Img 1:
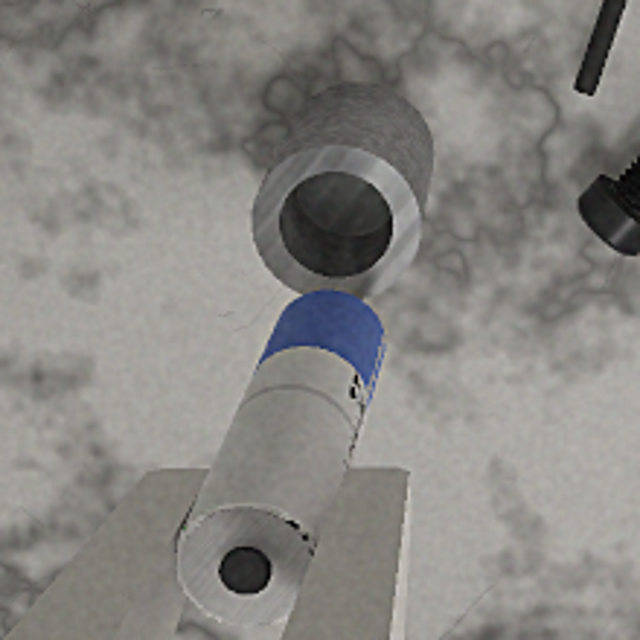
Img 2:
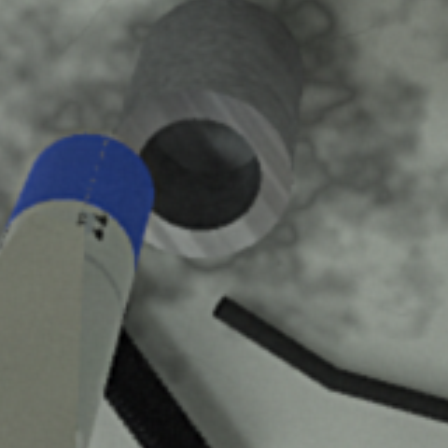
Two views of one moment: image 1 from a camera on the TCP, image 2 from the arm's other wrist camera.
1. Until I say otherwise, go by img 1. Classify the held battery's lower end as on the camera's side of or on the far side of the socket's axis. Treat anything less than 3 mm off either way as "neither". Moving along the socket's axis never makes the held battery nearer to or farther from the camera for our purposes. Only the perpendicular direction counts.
far side

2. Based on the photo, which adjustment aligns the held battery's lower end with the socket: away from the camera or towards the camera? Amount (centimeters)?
towards, 1.10 cm

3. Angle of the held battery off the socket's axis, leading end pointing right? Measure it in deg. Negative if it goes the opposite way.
2

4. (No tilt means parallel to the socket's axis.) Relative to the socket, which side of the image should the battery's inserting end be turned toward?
Left
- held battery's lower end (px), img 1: (330, 339)
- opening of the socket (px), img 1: (336, 225)
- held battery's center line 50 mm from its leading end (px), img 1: (246, 567)
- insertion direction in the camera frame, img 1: [-0.04, -0.28, 0.96]
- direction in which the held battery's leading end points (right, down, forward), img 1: [0.00, -0.29, 0.96]
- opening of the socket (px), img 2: (198, 175)
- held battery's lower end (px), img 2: (90, 190)
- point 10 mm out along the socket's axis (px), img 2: (189, 217)
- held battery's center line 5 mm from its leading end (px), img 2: (83, 210)
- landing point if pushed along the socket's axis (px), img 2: (105, 147)
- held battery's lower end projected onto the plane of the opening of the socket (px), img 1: (340, 305)
